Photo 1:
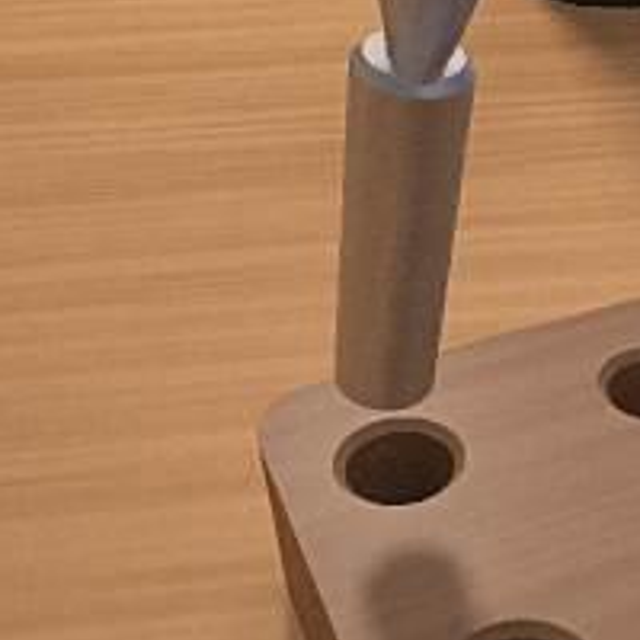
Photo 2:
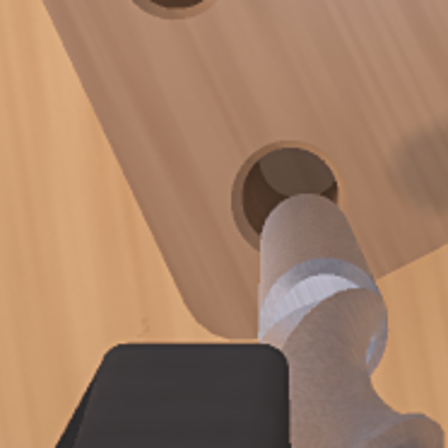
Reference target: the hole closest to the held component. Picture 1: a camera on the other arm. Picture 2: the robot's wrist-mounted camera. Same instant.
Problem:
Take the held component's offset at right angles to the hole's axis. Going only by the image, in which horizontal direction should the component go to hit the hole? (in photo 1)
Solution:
Rightward

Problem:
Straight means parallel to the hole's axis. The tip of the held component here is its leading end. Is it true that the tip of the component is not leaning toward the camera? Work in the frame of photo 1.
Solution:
Yes

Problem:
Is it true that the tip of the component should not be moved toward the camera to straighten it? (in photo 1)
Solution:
No

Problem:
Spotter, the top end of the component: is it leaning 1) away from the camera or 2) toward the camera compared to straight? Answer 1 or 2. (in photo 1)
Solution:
2

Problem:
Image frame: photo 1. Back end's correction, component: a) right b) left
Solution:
b

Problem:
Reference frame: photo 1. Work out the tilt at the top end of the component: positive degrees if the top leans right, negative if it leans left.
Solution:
+8°

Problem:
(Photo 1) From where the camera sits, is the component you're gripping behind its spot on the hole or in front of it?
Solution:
In front

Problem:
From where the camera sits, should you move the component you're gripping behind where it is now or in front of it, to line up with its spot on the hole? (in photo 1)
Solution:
Behind
